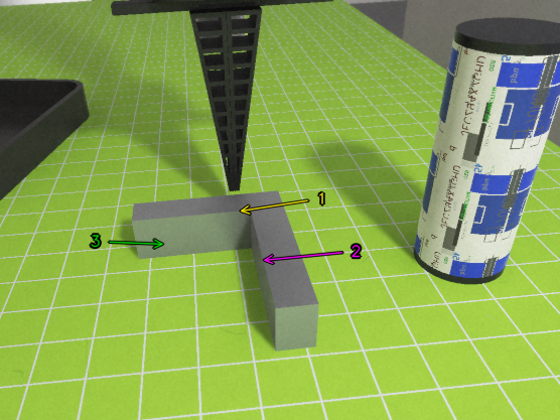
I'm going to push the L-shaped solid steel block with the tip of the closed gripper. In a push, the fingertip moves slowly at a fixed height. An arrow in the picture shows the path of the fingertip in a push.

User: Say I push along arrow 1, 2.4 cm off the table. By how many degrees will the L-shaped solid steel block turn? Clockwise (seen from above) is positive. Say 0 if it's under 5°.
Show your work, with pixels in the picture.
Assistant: The push goes from [307, 200] to [241, 210].
In the picture, it goes mostly left.
The center of mass is at [241, 246]. Projected to the push's height, it's at [241, 233].
The push's line passes above the center of mass.
Pushing left, above the center of mass, turns it counterclockwise.
Answer: -19
